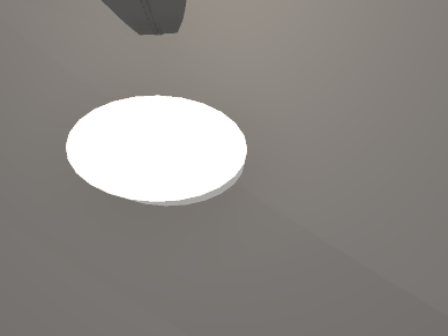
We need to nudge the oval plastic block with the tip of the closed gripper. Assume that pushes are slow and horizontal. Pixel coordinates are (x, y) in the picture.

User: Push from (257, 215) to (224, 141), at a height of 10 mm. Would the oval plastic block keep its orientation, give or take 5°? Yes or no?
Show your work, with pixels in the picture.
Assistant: In the picture, it goes mostly up.
The center of mass is at (162, 154).
The push's line passes right of the center of mass.
Pushing up, right of the center of mass, turns it counterclockwise.
Answer: No
